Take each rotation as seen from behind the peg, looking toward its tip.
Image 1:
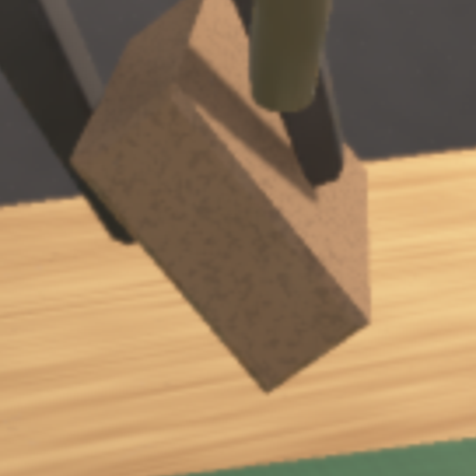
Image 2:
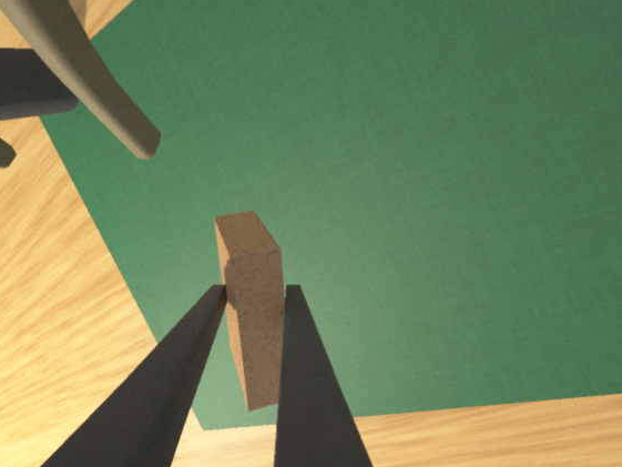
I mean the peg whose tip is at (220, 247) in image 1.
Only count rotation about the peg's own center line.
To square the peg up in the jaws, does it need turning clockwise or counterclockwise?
counterclockwise
